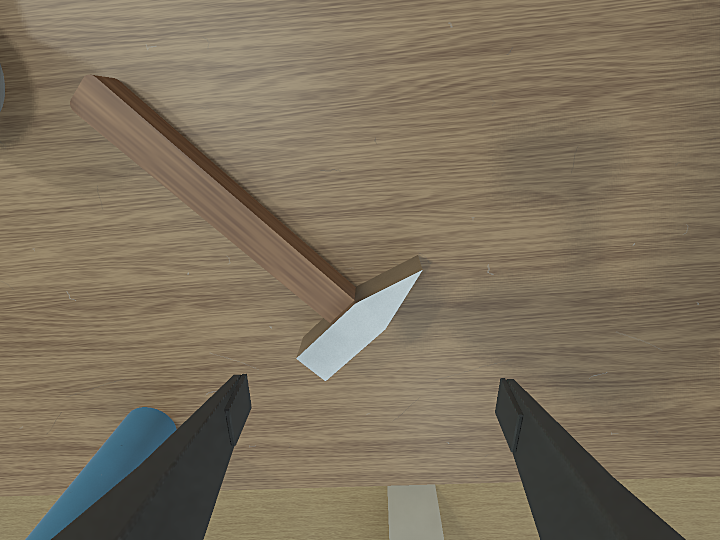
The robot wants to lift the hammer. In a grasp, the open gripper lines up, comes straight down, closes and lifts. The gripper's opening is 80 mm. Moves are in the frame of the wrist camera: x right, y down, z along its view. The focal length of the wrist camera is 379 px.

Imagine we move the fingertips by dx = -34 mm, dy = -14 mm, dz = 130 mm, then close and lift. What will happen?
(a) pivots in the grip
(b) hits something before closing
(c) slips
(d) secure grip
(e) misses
b

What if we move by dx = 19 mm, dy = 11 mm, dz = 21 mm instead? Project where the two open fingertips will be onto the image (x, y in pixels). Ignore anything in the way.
(314, 401) and (527, 405)

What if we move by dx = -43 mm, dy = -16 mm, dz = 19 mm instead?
(151, 332) and (363, 335)

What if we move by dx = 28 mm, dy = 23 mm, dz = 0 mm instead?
(335, 459) and (585, 465)

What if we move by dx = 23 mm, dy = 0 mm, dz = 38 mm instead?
(329, 362) and (518, 365)

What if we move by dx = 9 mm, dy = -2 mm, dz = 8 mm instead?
(282, 378) and (515, 382)

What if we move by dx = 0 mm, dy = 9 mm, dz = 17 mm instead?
(262, 399) and (480, 403)

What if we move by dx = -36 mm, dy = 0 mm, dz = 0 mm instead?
(139, 390) and (384, 395)

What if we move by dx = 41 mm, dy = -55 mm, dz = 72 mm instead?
(369, 240) and (527, 241)
